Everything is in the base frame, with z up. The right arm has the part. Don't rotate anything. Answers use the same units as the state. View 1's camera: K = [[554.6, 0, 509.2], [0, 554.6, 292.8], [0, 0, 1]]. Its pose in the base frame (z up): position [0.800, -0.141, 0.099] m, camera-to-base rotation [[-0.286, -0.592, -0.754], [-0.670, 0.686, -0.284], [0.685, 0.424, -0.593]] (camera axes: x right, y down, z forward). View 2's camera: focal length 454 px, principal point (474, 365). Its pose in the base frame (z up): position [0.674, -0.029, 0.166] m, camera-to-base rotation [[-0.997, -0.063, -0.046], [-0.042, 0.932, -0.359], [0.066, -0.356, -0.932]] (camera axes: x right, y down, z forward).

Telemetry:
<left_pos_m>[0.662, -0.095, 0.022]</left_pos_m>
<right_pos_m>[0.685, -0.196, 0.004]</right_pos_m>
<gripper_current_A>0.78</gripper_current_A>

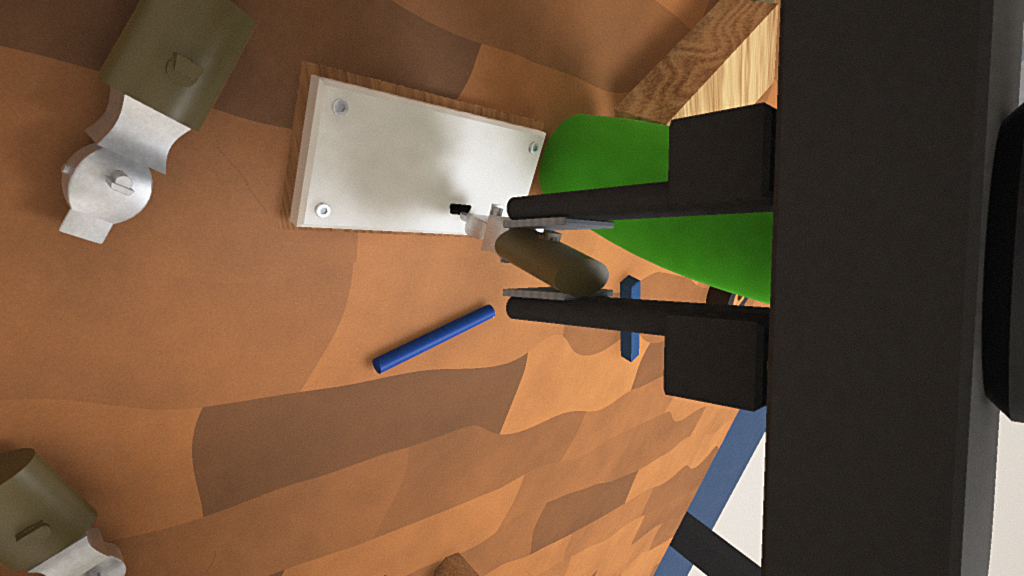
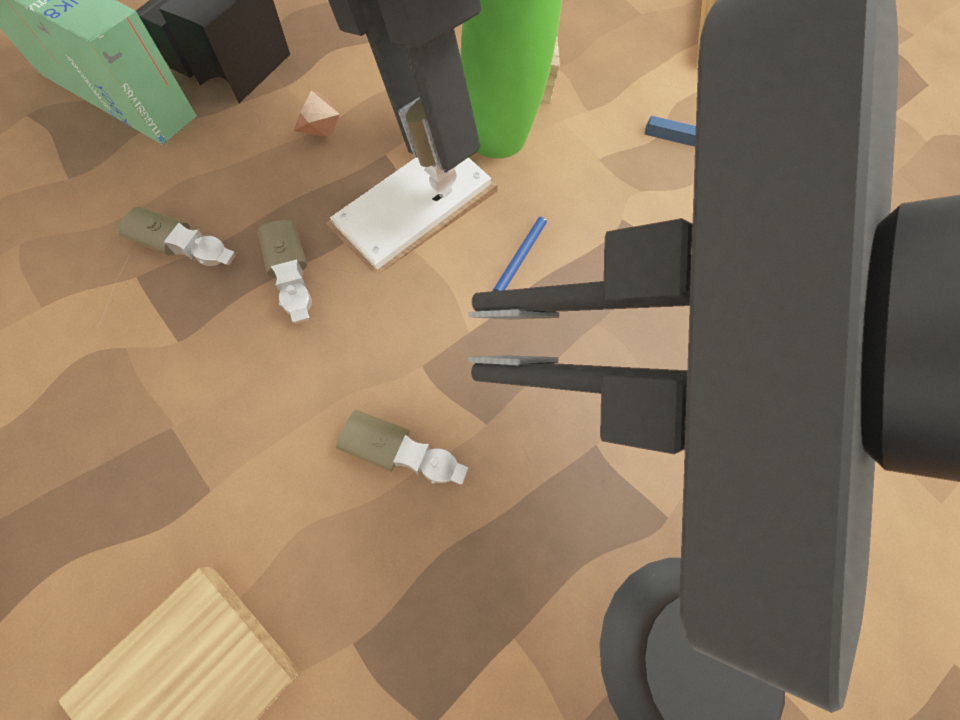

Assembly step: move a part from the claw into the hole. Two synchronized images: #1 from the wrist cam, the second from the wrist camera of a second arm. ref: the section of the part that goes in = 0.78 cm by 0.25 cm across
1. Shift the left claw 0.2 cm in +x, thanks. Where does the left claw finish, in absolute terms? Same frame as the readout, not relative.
[0.664, -0.095, 0.022]
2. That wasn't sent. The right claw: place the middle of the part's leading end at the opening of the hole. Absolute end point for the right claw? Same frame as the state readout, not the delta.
[0.689, -0.195, 0.003]
